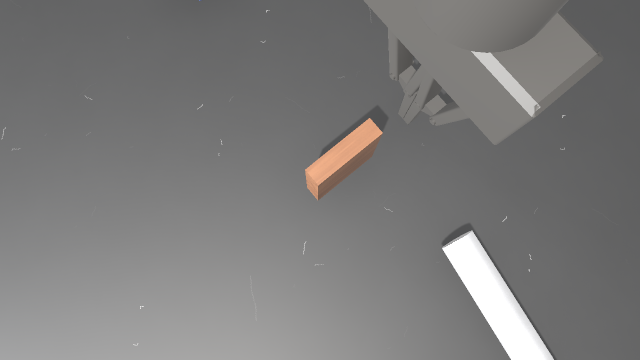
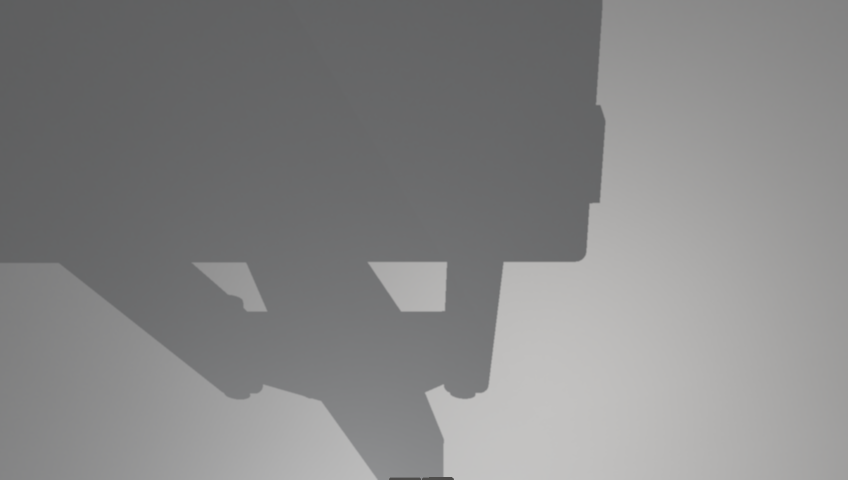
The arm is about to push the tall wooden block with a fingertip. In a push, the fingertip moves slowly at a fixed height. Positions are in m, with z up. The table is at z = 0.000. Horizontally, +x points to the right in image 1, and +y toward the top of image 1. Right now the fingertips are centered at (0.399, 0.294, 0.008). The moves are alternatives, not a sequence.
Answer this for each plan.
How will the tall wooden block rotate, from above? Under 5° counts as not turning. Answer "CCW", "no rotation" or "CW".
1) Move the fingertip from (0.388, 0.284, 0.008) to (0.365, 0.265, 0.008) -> no rotation
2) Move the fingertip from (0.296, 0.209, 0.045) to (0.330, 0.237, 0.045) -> no rotation
